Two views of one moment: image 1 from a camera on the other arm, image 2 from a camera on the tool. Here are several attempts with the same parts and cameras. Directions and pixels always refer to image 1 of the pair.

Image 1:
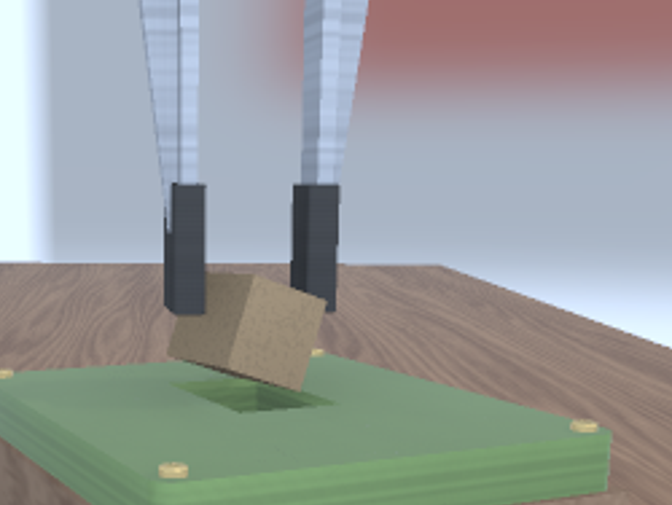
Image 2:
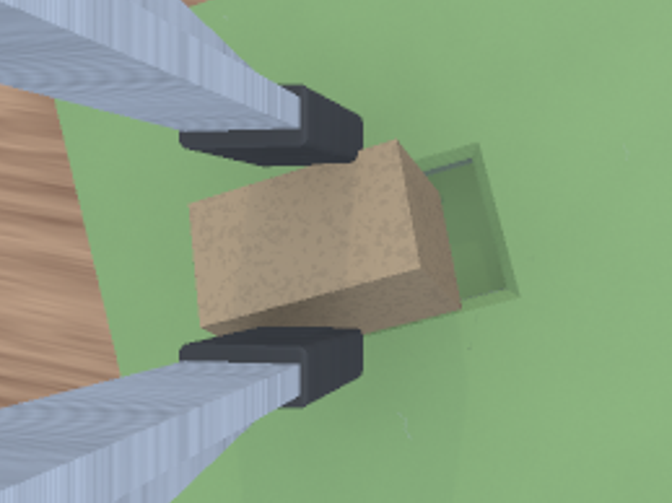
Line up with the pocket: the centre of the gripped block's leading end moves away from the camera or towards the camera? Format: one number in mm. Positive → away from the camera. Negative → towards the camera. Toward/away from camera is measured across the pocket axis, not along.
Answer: -3
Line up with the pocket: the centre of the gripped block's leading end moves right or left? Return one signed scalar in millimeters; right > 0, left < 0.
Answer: 5
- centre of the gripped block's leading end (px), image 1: (230, 372)
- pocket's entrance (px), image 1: (250, 393)

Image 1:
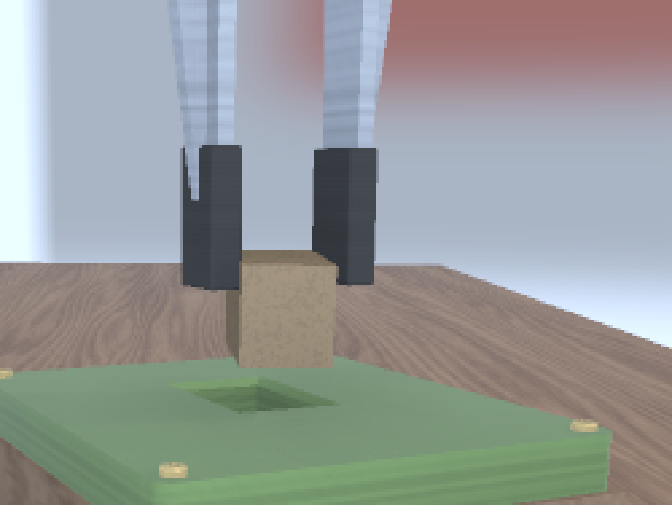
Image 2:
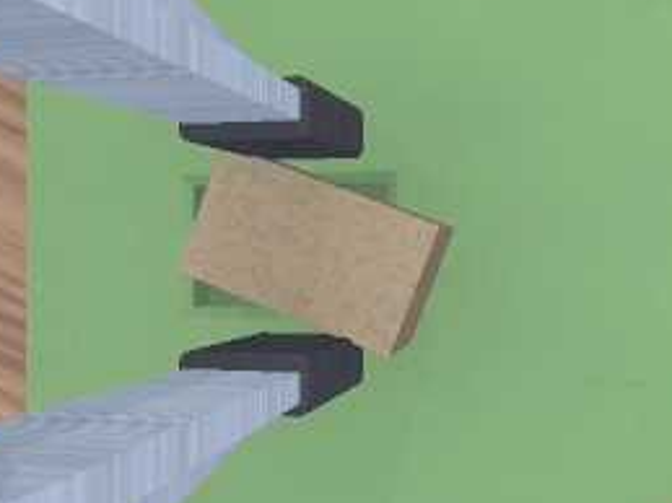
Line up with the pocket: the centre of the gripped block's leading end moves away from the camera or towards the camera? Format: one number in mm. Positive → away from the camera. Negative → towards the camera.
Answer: 12
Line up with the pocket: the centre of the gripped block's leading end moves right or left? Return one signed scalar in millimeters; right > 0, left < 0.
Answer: -6
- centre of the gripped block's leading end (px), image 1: (275, 353)
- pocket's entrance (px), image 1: (250, 393)
